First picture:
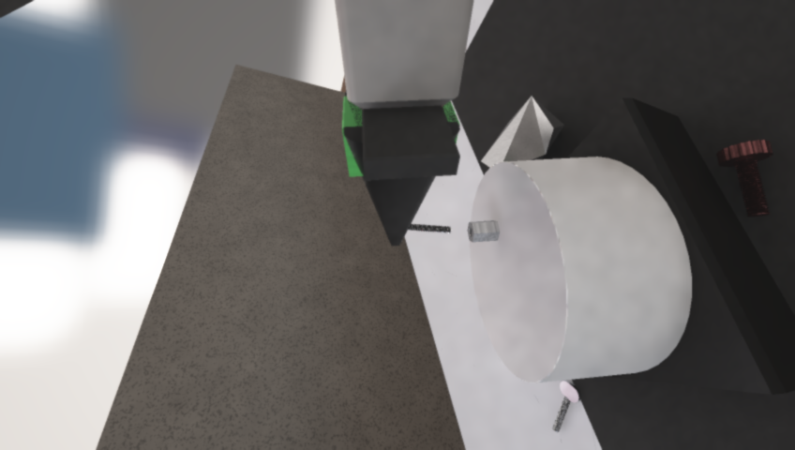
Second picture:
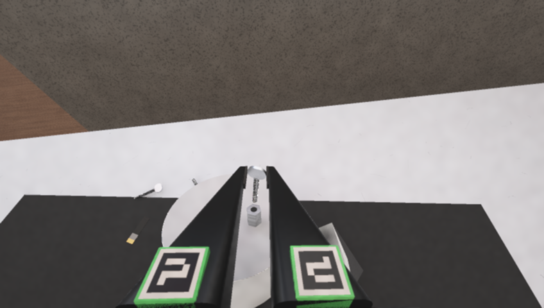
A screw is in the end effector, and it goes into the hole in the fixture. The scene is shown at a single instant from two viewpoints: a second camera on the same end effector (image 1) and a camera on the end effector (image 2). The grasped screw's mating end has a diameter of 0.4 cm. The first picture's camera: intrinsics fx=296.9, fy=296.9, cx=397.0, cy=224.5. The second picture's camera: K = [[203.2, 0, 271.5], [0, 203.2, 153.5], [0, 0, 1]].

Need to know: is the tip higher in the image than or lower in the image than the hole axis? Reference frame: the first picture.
higher
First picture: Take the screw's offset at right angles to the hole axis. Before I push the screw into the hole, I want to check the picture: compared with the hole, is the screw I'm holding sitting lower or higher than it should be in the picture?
higher
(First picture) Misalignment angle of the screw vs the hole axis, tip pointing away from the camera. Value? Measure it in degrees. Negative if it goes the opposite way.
3
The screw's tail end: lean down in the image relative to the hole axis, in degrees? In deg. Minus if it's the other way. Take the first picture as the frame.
-8
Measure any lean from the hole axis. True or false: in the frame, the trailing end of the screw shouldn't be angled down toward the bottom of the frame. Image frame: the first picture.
False
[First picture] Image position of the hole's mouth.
(470, 232)
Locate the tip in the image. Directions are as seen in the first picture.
(450, 229)
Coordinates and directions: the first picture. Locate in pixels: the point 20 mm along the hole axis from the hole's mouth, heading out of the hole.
(434, 234)
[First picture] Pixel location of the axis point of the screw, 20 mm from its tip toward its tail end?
(414, 227)
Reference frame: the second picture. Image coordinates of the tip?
(254, 200)
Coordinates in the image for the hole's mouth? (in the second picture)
(253, 209)
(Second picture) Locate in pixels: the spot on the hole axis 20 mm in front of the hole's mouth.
(253, 190)
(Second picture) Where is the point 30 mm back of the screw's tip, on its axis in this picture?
(257, 172)
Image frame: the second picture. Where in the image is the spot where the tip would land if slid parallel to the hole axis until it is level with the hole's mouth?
(254, 211)
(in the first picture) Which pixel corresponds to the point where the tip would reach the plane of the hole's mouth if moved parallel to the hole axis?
(470, 228)
